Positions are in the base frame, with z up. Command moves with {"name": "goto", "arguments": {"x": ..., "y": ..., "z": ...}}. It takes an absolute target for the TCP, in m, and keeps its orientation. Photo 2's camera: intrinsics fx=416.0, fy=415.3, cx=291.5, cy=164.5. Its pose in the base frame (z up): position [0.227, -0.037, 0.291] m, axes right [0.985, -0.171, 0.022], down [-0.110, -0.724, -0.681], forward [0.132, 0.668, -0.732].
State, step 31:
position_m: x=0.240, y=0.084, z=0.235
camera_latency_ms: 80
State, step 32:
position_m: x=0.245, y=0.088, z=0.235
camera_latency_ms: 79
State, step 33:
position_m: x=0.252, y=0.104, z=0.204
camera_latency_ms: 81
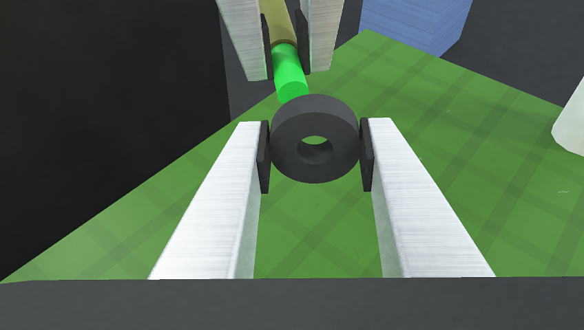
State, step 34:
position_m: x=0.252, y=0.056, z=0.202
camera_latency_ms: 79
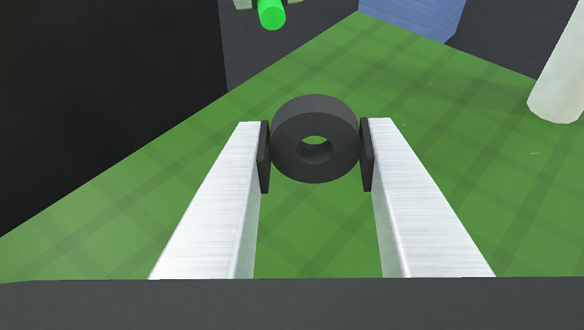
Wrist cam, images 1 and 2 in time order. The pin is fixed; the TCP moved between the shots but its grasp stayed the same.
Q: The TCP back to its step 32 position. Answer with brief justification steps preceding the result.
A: Now at x=0.252, y=0.056, z=0.202
Move by x=-0.007, y=0.032, z=0.033
x: 0.252 - 0.007 = 0.245
y: 0.056 + 0.032 = 0.088
z: 0.202 + 0.033 = 0.235
So: {"name": "goto", "arguments": {"x": 0.245, "y": 0.088, "z": 0.235}}
